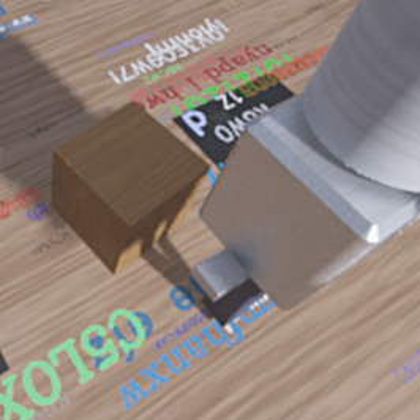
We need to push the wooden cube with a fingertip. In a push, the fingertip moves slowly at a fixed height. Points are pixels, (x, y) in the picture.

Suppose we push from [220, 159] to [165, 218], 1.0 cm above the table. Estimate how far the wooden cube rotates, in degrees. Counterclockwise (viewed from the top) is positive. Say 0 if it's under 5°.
-27
